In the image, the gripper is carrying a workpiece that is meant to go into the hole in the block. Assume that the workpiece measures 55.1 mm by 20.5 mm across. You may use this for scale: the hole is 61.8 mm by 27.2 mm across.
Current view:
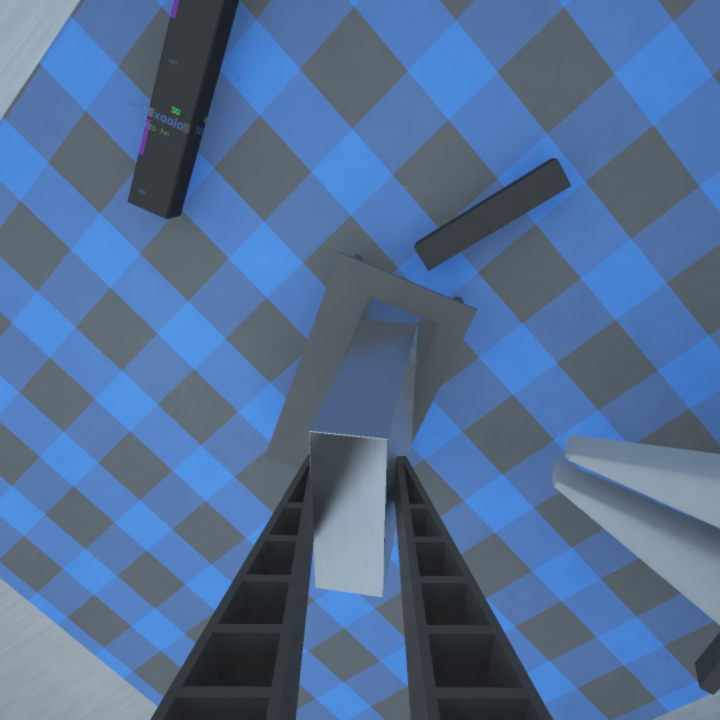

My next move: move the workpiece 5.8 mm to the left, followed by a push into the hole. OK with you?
Not yet. Tilt the workpiece's tail end 4.8° toward the viewer, pivoting on its leading end. Twist it 20.0° clockwise, as seen from its tail end. Then make that move, and guide it straight in.
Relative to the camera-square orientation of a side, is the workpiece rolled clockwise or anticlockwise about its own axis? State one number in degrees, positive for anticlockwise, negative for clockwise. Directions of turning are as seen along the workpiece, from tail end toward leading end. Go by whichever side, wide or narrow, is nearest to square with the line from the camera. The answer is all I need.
13.4
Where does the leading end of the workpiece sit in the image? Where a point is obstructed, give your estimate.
[388, 385]
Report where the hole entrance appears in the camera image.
[376, 377]
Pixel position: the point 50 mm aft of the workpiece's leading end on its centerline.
[367, 456]
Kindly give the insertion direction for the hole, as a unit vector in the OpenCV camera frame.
[0.14, -0.36, 0.92]
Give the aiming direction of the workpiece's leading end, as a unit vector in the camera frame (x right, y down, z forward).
[0.17, -0.43, 0.89]
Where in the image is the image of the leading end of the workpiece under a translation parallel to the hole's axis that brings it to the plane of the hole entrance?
[391, 377]
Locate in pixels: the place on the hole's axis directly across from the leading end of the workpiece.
[373, 386]
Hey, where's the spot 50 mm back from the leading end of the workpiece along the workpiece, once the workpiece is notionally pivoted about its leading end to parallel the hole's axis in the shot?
[372, 446]
